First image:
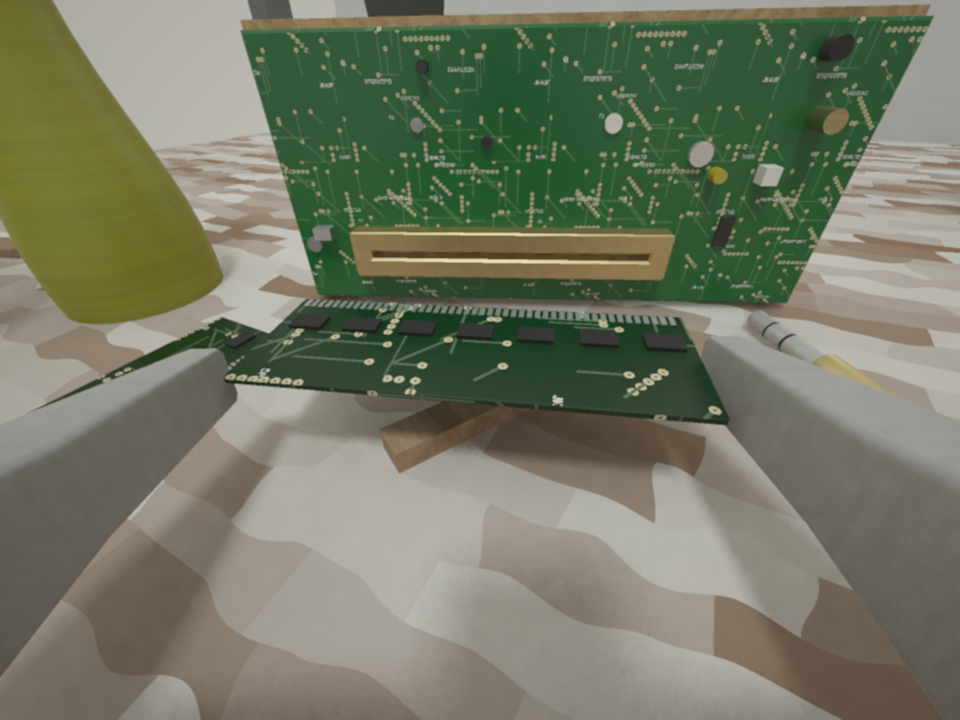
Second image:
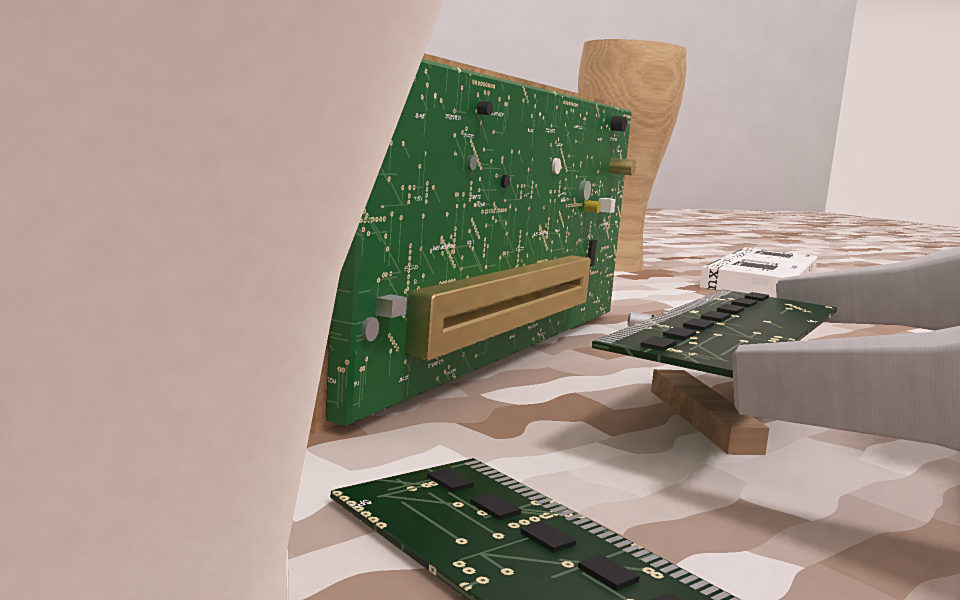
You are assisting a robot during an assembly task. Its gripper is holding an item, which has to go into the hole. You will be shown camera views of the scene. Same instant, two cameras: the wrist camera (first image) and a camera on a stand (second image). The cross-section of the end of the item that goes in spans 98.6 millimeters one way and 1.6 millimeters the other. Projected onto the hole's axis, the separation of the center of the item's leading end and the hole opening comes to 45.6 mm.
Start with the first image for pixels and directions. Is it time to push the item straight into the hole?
Not yet. Tilt the item's tail end 5.3° right, pivoting on its leading end. Shift the item 6.9 mm right and 3.7 mm away from the camera. Then guide it straight in.
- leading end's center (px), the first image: (481, 309)
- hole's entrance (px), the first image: (508, 257)
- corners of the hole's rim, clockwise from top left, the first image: (375, 251), (646, 254), (644, 262), (376, 259)
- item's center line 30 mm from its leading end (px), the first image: (458, 383)
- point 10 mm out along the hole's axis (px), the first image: (507, 268)
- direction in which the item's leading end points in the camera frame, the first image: [0.15, -0.60, 0.78]
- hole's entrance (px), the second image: (525, 299)
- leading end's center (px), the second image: (668, 313)
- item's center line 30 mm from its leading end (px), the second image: (781, 333)
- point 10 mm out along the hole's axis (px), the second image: (555, 304)
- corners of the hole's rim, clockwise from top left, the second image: (447, 318), (581, 278), (580, 286), (447, 328)
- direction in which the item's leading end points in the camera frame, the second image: [-0.84, -0.16, 0.52]
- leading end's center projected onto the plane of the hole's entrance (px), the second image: (517, 289)
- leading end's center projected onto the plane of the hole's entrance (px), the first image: (489, 245)
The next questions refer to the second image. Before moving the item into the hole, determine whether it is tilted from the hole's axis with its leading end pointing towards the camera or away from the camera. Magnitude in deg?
away, 5.2°
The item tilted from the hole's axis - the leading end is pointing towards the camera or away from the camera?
away
